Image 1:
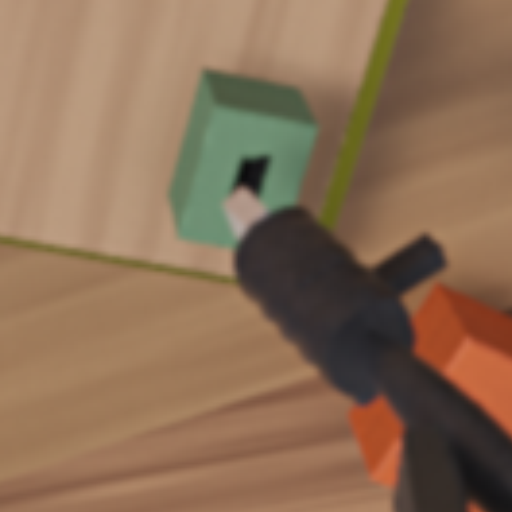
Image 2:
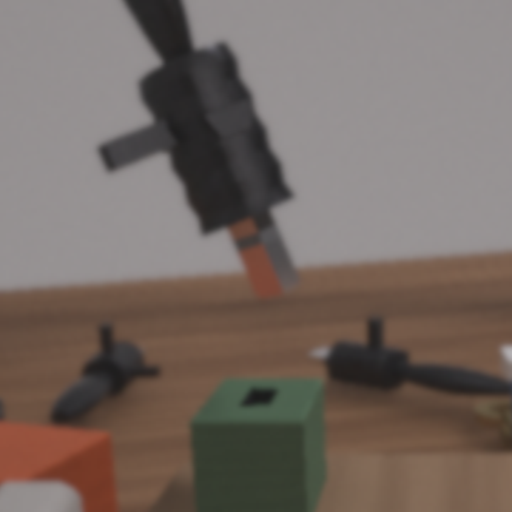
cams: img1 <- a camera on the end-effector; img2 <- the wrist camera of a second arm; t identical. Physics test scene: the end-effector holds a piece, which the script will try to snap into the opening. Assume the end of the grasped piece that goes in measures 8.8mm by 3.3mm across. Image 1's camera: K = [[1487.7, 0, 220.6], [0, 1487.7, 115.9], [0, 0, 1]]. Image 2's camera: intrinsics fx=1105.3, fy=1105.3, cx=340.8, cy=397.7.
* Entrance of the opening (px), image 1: [248, 184]
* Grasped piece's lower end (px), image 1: [239, 215]
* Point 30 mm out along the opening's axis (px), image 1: [284, 287]
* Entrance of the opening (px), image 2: [260, 396]
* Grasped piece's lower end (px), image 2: [281, 291]
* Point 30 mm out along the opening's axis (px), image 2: [247, 177]
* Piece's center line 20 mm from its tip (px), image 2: [219, 149]
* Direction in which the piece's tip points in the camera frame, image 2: [0.39, 0.90, 0.21]
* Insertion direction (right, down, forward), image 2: [0.03, 0.96, 0.28]
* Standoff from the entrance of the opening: 15 mm
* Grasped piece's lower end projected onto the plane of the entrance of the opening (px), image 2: [286, 400]
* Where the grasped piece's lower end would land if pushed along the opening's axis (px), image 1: [224, 168]
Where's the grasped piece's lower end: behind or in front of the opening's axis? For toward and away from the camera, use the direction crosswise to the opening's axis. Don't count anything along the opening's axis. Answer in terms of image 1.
In front
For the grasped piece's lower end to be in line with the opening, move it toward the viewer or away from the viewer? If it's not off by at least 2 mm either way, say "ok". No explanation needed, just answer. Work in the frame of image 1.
Away
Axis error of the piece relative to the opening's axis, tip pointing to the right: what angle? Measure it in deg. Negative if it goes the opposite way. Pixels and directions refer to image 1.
-17
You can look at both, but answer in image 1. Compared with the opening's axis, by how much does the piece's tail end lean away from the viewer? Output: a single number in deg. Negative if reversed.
12
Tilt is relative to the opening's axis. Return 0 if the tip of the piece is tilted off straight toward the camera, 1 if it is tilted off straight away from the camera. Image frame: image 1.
0
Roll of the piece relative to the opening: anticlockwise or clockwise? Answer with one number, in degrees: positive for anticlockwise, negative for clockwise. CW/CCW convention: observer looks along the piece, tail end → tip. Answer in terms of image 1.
37
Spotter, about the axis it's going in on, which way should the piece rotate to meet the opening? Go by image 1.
Clockwise
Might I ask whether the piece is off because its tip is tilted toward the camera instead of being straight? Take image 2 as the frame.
Yes
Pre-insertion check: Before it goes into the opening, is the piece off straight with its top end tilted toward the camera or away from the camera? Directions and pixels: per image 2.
Its top end is tilted 4° away from the camera.
